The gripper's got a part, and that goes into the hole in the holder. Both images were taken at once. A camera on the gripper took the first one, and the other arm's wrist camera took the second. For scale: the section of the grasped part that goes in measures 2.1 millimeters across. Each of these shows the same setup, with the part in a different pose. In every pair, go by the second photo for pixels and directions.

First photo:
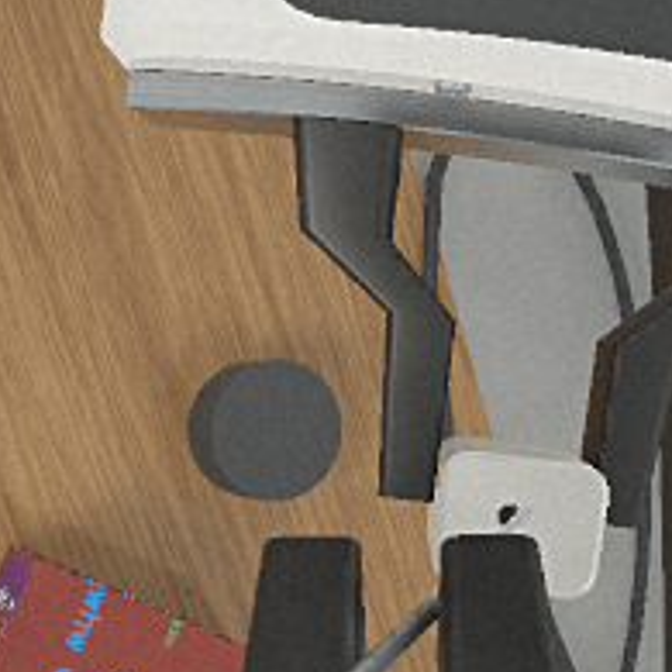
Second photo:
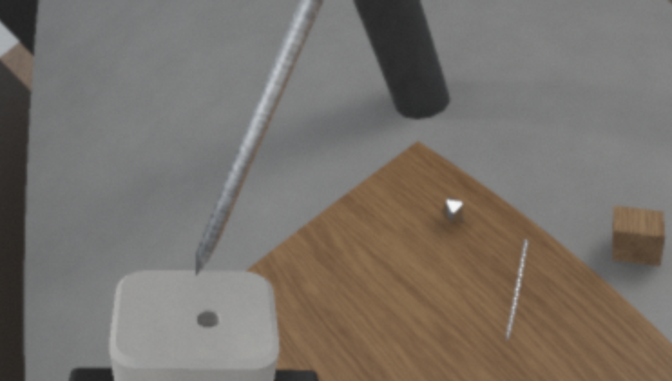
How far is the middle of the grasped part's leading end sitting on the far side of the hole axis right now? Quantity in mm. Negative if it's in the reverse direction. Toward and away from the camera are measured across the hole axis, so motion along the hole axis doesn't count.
-2.8
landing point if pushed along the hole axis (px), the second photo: (195, 332)
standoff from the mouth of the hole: 11.1 mm

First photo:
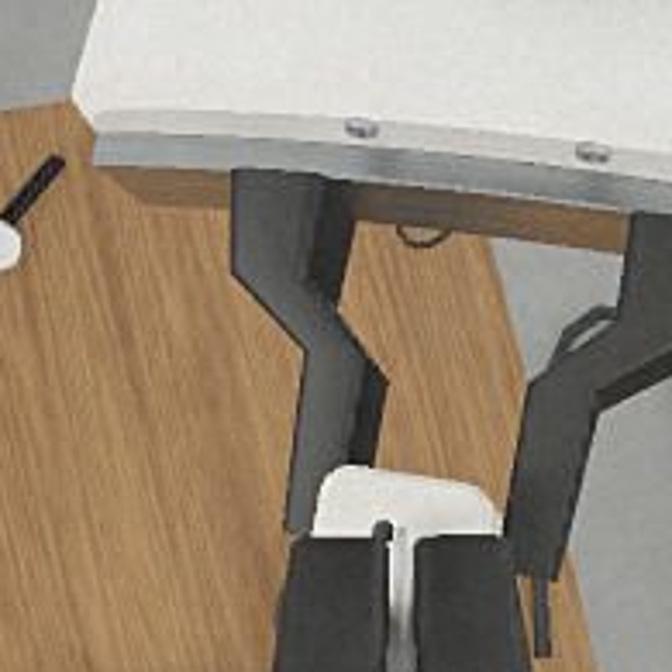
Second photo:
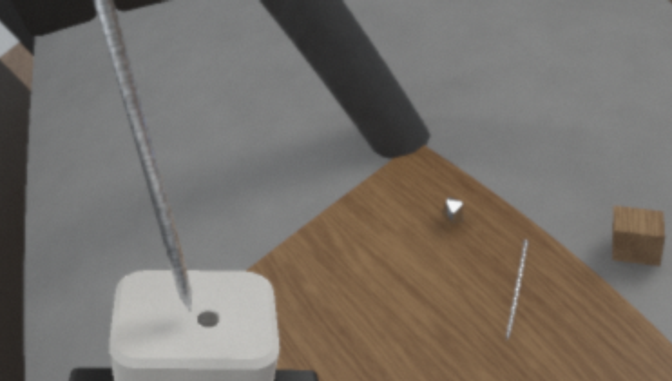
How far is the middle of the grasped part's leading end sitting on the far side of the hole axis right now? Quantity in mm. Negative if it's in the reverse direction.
-0.5
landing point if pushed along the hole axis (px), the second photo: (190, 320)
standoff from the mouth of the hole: 1.9 mm
